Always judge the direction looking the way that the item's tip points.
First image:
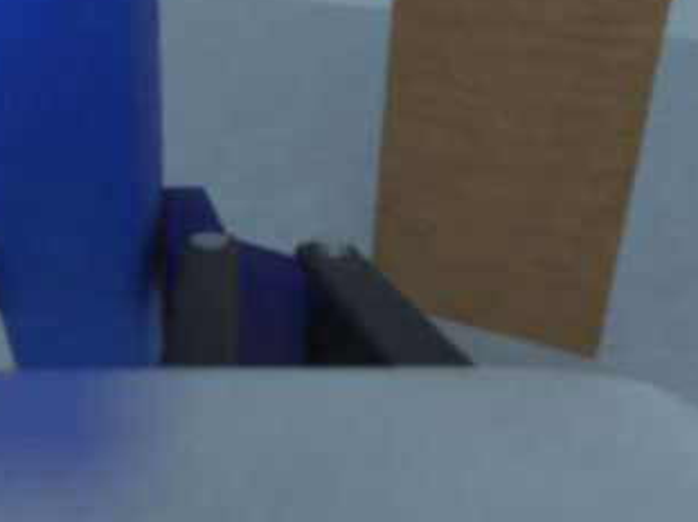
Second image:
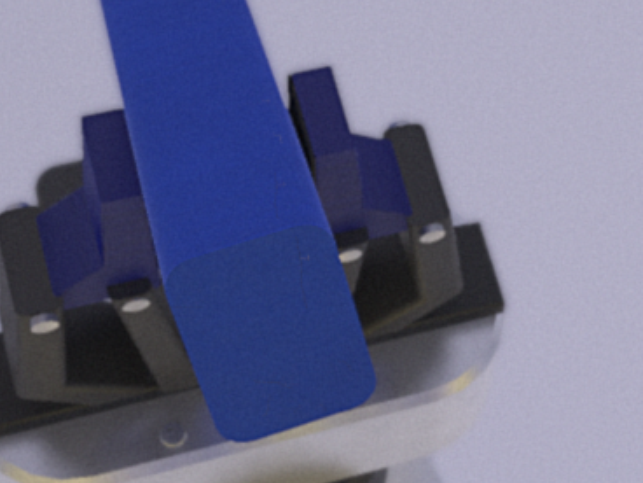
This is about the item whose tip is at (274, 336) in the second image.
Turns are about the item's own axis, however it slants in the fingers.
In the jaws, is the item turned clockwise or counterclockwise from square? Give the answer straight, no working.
Clockwise

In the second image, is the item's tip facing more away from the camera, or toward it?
Toward
